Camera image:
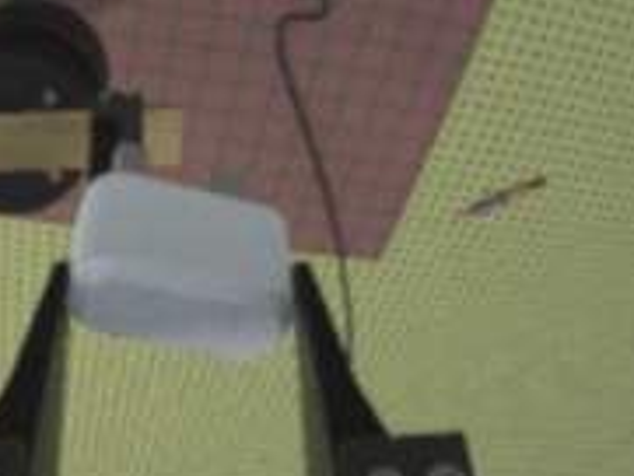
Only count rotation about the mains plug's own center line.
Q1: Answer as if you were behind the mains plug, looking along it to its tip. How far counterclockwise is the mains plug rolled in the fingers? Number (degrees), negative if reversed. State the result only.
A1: -17.8
